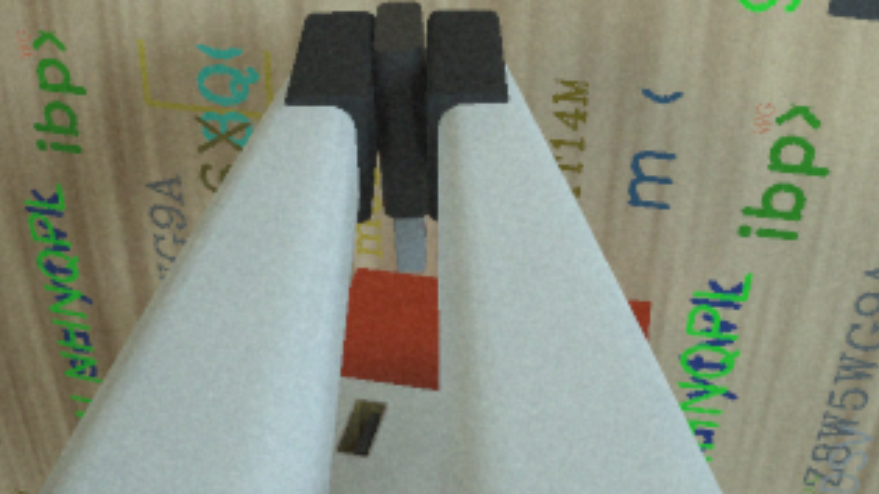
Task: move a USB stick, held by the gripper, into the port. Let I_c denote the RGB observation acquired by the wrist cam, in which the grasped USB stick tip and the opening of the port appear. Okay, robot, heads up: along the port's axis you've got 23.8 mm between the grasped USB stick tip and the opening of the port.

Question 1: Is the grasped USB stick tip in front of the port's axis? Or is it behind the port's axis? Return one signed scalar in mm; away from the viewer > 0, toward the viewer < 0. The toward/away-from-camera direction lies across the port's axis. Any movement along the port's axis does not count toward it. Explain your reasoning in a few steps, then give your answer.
Tip at (412, 247), port at (362, 427)
Gap along the axis ≈ 23.8 mm
Pushed straight in, it lands at (414, 361)
Its miss has a component of 63.9 px away from the viewer
Scale that way ≈ 4.01 px/mm
Offset = 63.9 / 4.01 = 15.9 mm
So: 15.9

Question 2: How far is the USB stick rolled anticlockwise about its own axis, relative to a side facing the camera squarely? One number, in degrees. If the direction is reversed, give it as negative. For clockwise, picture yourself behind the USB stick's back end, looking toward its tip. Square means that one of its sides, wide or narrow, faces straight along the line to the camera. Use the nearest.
-3

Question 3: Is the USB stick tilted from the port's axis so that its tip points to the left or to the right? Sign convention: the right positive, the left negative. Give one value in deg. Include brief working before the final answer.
Tip at (412, 247)
30 mm back along its center line: (401, 87)
If it were straight, that would be at (409, 77)
The difference has a component of 8.2 px to the left
At about 6.92 px/mm, that's 8.2 / 6.92 = 1.2 mm
Its back end leans asin(1.2 / 30) = 2° that way, so its tip points to the right
So: 2

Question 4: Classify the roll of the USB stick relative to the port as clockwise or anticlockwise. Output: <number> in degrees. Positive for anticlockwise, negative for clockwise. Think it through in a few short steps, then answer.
Across its tip, its midline runs from (398, 248) to (426, 247)
Matched to the port, that would run from (398, 246) to (426, 249)
So it's rolled about 12° anticlockwise
So: 12

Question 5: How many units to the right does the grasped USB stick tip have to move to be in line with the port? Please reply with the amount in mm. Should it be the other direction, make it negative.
-9.2

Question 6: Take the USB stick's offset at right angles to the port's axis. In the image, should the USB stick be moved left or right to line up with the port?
Left

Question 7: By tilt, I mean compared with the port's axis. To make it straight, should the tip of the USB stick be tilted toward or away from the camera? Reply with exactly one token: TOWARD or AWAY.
TOWARD

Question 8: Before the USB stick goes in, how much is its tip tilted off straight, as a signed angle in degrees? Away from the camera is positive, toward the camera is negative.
+6°

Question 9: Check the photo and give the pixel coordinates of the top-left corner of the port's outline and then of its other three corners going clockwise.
(357, 400), (386, 404), (367, 456), (336, 451)
